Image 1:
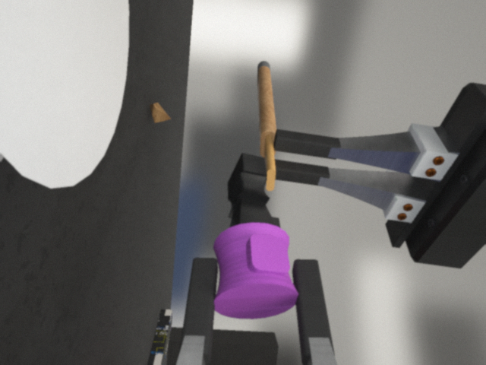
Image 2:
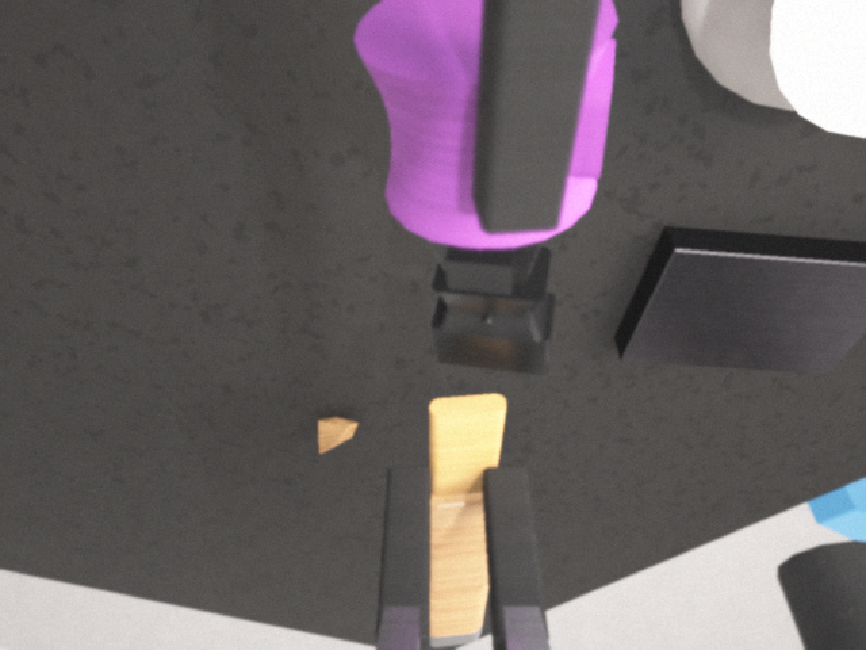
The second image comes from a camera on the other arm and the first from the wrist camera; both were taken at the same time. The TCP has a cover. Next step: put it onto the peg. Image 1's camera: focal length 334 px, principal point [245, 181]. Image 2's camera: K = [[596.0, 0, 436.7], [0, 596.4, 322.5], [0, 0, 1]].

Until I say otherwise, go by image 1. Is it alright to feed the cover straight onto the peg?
No. Tilt the cover's tail end 3 degrees left and 7 degrees toward the camera, pivoting on its leading end. Twist it 19 degrees counterclockwise, as seen from its tail end. Shift the cover 12.8 mm right and 8.4 mm away from the camera. Then push it straight on.

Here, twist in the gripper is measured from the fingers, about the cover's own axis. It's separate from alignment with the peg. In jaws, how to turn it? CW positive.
-19°
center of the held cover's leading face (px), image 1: [245, 170]
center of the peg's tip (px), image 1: [270, 180]
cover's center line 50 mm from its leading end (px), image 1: [252, 260]
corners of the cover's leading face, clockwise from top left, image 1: [241, 152], [265, 157], [248, 187], [226, 183]
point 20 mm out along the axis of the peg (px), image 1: [272, 208]
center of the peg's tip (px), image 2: [468, 404]
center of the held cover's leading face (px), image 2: [495, 346]
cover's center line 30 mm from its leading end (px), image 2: [491, 241]
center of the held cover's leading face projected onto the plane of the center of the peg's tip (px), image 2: [494, 352]
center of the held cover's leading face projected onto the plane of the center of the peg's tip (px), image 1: [245, 168]

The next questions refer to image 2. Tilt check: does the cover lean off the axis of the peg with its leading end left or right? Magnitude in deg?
right, 5 degrees

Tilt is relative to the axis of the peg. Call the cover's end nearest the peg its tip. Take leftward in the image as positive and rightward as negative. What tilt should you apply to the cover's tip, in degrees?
5°
